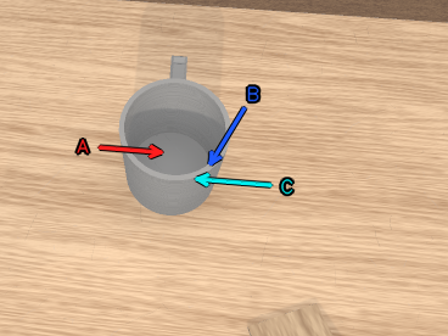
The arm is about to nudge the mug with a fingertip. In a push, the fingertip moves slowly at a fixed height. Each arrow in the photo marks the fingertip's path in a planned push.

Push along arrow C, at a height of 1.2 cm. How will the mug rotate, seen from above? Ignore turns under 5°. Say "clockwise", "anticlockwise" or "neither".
clockwise
